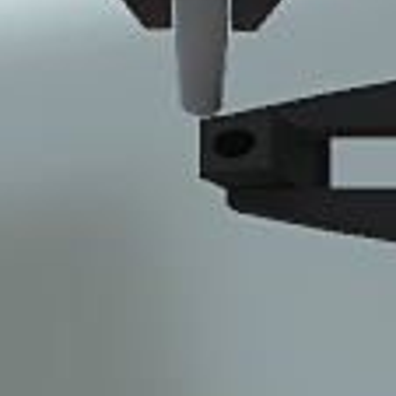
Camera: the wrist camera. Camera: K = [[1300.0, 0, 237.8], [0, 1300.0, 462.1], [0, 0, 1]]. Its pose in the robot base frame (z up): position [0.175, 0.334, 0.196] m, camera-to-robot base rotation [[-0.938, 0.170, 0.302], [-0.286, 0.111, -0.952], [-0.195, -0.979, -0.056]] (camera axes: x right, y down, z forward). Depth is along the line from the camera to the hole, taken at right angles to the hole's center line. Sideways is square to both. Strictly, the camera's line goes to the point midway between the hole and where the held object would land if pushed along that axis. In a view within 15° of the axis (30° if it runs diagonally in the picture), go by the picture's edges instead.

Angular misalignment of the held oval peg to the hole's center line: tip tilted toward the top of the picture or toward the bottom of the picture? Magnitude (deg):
Down, 13 degrees
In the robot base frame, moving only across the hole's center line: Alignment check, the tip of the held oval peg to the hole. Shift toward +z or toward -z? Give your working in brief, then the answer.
Move toward the bottom of the picture ≈ 3.0 mm, along [0.66, 0.03, -0.75]
Move away from the viewer ≈ -1.9 mm, along [0.74, -0.17, 0.65]
z: 3.0 × -0.75 + -1.9 × 0.65 = -3.5 mm
=> -z
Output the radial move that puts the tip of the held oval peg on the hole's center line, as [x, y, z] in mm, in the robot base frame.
[0.5, 0.4, -3.5]
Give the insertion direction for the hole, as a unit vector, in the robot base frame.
[-0.11, -0.99, -0.13]
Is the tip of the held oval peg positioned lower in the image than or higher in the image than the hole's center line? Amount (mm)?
Higher, 3.0 mm
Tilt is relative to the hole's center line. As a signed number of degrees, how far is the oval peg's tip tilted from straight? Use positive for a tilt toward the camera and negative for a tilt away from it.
-23°
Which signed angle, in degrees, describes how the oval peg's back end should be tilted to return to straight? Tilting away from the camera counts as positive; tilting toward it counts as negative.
+23°
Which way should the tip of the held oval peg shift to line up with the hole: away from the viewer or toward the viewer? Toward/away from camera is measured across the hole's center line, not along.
Toward
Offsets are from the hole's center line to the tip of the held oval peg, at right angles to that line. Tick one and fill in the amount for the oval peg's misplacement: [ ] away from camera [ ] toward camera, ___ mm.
Away from camera, 1.9 mm
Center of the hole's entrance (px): [233, 143]
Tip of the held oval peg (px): [200, 103]
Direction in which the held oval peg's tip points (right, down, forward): [-0.03, -0.01, 1.00]
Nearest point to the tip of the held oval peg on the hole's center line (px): [201, 125]
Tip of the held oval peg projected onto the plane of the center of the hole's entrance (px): [233, 122]
